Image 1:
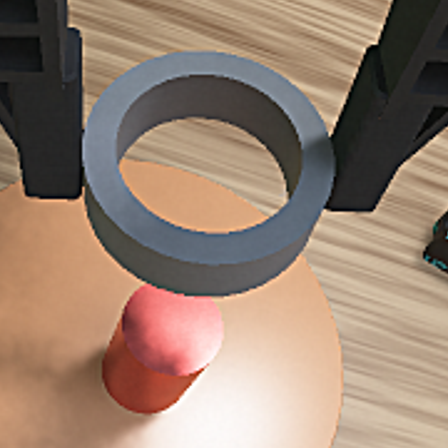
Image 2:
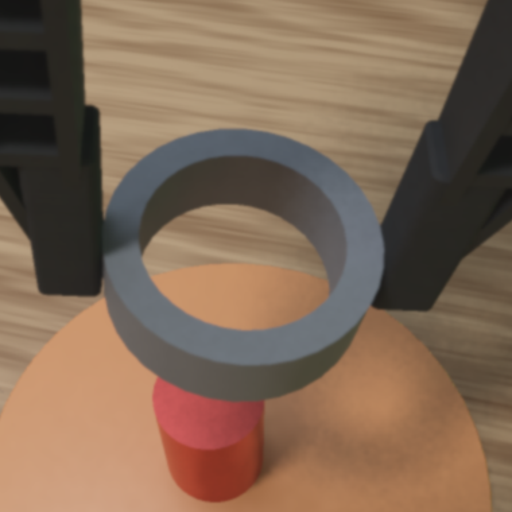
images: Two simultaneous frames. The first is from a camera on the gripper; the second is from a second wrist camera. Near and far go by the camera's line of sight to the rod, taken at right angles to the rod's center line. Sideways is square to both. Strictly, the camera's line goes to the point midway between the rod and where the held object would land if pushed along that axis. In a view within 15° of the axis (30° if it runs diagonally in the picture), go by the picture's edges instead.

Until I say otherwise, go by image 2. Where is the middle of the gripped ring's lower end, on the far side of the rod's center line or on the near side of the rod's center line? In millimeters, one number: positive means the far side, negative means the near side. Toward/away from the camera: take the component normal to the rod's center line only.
-4.1
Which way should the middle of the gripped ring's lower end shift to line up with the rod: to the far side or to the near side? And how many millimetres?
4.1 mm to the far side
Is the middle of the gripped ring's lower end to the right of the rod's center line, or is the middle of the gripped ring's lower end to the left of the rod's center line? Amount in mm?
5.0 mm right
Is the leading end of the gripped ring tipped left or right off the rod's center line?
Left
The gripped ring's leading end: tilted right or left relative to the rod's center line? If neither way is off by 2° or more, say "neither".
Left
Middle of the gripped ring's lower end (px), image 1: (201,189)
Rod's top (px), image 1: (173,325)
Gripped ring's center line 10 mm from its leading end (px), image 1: (209,151)
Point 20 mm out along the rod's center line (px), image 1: (197,284)
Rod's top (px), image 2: (208,396)
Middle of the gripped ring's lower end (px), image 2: (233,282)
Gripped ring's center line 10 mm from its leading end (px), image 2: (242,240)
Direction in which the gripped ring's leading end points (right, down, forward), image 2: [-0.03, 0.50, 0.87]
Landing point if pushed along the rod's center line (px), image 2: (238,416)
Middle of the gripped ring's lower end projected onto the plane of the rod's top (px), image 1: (146,305)
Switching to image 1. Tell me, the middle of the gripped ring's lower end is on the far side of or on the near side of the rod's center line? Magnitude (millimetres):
1.2 mm to the far side
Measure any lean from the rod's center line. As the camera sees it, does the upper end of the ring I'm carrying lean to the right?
No
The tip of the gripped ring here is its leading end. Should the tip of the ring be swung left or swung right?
It should be swung left.
